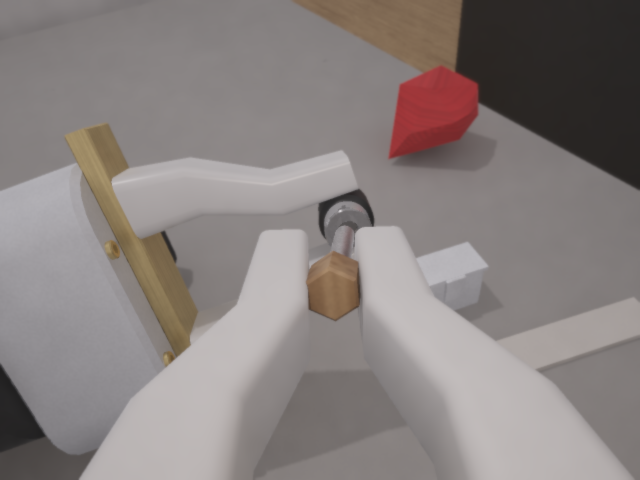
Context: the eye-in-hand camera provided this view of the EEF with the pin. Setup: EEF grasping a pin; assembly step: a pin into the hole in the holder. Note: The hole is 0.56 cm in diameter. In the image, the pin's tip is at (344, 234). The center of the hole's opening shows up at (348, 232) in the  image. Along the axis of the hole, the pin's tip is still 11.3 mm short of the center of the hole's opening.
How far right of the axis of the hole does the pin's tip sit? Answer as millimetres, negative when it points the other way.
-1.0
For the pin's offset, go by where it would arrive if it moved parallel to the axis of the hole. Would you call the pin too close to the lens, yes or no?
Yes
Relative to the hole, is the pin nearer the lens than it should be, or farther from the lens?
Nearer
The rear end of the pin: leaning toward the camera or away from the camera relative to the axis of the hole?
Toward
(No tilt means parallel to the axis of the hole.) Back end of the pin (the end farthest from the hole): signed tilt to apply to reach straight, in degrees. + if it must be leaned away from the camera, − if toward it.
2°
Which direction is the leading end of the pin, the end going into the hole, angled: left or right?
right
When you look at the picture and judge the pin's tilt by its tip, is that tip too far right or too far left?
The tip is too far right.
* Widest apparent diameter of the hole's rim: 22 px
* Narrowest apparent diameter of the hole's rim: 21 px
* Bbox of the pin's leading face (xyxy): [337, 227, 352, 241]
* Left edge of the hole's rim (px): (338, 234)
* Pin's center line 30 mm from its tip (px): (335, 281)
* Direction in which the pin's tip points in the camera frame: [0.10, -0.29, 0.95]
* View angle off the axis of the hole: 18 degrees
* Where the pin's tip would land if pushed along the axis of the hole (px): (342, 221)
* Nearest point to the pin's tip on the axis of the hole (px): (351, 246)
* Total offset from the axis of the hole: 3.4 mm
